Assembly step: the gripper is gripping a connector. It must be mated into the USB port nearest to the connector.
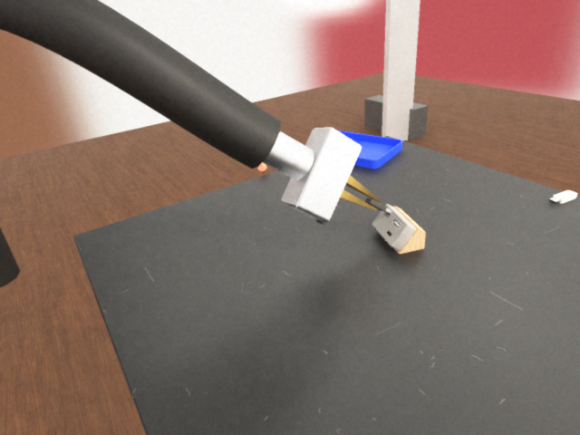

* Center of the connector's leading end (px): (388, 211)
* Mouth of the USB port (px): (387, 214)
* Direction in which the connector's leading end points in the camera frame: [0.80, 0.37, 0.47]
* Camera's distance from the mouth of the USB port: 66.0 cm
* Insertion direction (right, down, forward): [0.81, 0.39, 0.44]
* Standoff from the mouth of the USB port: 0.4 mm
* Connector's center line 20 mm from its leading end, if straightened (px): (379, 206)
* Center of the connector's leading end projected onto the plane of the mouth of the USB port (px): (389, 211)
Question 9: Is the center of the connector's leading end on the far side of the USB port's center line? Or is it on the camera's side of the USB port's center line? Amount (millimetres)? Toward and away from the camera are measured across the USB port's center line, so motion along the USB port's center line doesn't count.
Can't tell exactly from this view: somewhere between 8.0 mm to the camera's side and 3.0 mm to the far side. I'd look again from closer, or from another side.
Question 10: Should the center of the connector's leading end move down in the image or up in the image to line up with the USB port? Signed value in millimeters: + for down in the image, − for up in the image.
4.5
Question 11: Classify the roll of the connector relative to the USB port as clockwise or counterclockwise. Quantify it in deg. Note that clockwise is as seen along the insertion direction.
Can't tell exactly from this view: somewhere between 20 degrees clockwise and 29 degrees counterclockwise. A closer look or another angle would help.
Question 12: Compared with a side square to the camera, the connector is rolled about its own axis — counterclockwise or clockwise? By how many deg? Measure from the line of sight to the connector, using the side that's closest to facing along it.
Can't tell exactly from this view: somewhere between 27 degrees clockwise and 21 degrees counterclockwise. I'd look again from closer, or from another side.
